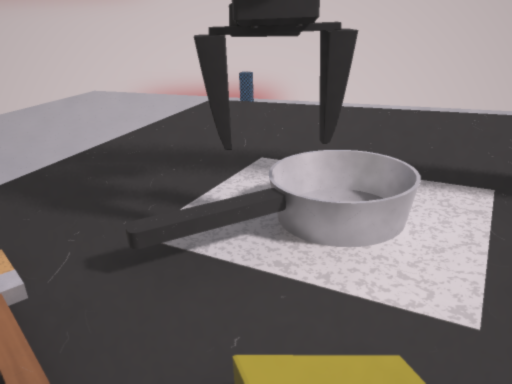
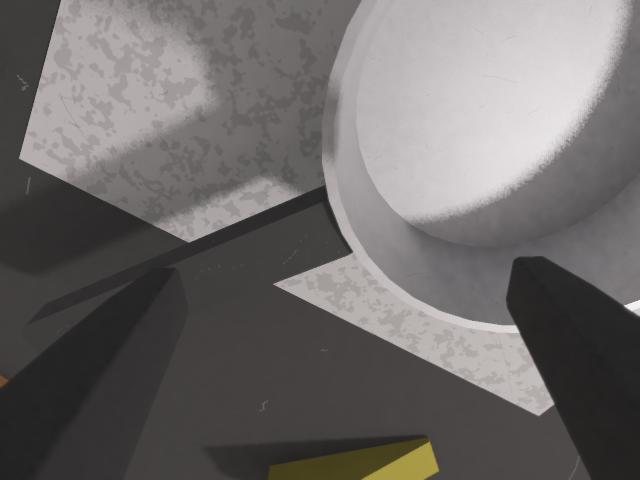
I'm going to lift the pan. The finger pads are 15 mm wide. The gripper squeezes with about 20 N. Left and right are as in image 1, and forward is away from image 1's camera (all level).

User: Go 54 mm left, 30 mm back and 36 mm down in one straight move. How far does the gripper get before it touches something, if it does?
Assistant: All the way
